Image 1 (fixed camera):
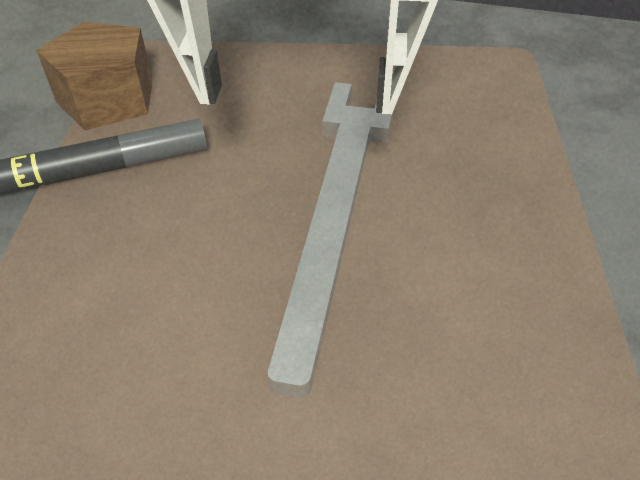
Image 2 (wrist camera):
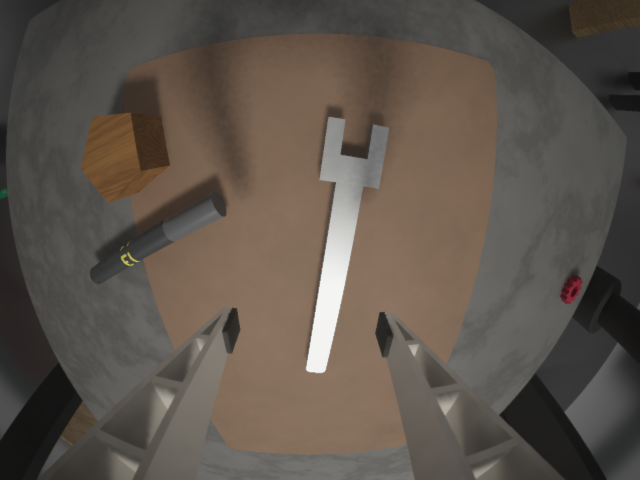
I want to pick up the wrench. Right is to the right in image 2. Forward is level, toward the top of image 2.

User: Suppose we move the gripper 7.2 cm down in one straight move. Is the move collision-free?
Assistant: No.
